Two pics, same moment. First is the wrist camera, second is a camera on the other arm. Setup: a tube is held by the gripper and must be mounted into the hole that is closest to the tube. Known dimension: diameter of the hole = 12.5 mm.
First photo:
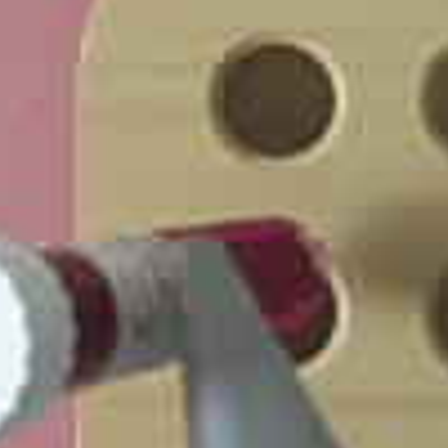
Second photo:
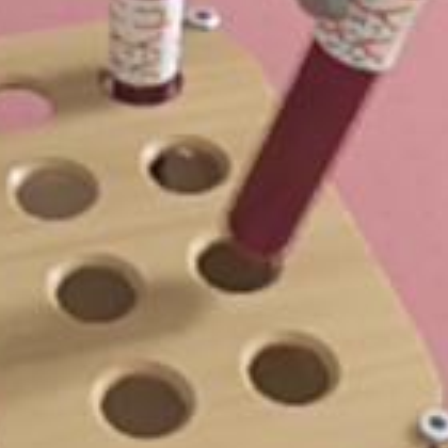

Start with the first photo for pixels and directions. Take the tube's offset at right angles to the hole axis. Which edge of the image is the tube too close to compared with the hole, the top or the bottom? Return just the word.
top
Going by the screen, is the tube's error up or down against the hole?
The error is up on the screen.
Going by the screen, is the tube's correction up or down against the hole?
The correction is down on the screen.
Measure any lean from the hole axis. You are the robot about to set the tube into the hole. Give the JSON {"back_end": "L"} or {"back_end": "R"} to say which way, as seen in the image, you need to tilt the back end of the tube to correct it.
{"back_end": "R"}
